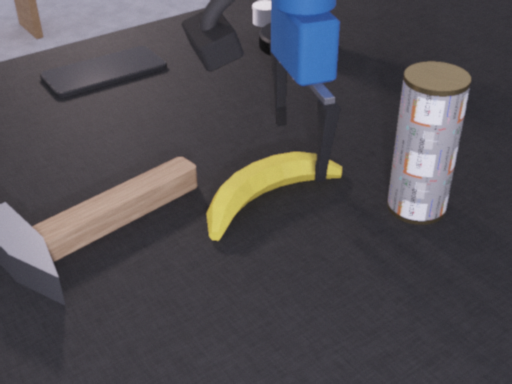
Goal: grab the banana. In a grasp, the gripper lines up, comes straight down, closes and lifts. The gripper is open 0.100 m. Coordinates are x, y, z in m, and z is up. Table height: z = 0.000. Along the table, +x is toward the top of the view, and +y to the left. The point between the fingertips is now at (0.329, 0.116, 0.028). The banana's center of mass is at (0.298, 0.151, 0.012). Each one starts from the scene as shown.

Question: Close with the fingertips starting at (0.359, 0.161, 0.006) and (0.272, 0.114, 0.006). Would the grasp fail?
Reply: No.

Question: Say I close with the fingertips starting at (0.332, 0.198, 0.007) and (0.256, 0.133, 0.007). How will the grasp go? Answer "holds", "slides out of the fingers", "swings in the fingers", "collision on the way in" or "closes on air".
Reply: holds

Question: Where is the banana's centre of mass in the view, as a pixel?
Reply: (263, 182)
